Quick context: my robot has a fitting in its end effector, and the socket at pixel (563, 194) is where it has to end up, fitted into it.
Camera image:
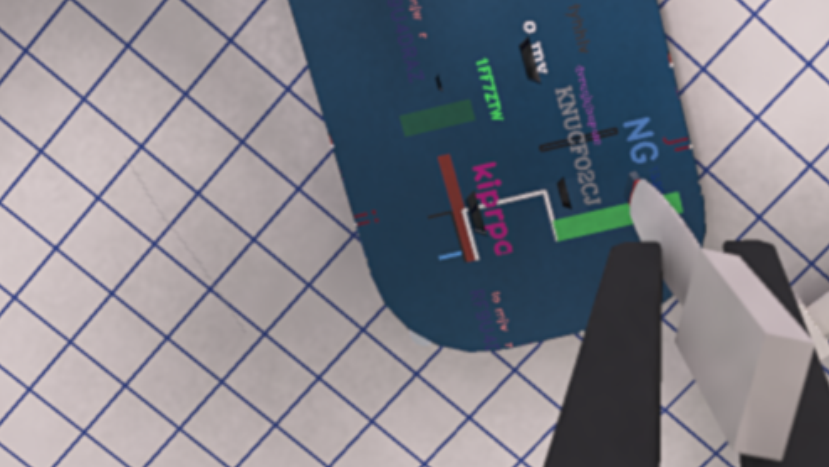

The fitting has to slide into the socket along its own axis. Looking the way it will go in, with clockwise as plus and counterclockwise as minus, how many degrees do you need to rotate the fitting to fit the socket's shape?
-29°
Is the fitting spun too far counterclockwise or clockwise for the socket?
Clockwise
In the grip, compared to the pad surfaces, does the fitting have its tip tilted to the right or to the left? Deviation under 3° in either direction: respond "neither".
Left
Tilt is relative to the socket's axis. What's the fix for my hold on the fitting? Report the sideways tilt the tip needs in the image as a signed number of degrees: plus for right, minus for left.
8°
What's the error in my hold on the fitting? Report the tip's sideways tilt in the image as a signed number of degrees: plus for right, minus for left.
-8°
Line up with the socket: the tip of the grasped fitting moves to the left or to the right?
Left
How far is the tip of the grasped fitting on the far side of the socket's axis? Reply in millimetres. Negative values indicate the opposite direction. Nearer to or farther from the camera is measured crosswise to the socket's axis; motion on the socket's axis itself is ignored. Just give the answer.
-3.5
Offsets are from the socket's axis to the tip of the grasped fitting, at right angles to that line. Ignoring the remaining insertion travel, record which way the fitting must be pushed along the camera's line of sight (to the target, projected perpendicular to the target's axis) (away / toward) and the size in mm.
Away, 3.5 mm
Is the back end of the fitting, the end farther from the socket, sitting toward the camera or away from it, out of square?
Toward the camera
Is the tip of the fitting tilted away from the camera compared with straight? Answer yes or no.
yes
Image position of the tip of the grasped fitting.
(628, 184)
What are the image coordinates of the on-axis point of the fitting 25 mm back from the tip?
(660, 231)
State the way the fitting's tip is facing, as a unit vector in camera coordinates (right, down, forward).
[-0.13, -0.11, 0.99]
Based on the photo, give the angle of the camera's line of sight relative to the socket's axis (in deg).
18
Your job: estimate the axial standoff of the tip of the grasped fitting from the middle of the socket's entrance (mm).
5.1
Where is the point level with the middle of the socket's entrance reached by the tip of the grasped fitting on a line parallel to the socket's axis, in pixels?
(627, 175)
